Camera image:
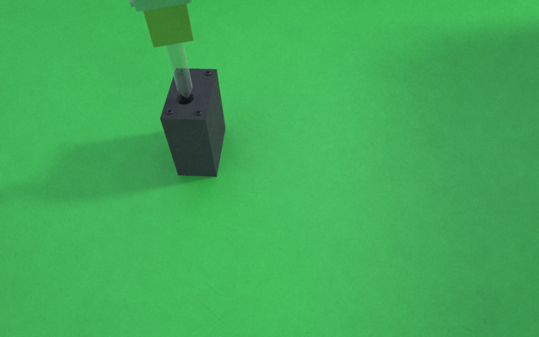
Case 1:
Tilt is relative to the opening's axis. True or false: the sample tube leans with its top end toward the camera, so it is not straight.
True
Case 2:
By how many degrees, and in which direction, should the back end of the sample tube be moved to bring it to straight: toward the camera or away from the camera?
9°, away from the camera
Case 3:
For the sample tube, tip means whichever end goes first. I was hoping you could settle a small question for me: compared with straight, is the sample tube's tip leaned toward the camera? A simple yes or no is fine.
No
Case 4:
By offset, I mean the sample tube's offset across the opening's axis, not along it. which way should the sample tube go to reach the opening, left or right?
left
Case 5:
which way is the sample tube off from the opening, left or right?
right
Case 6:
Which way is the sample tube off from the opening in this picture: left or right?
right
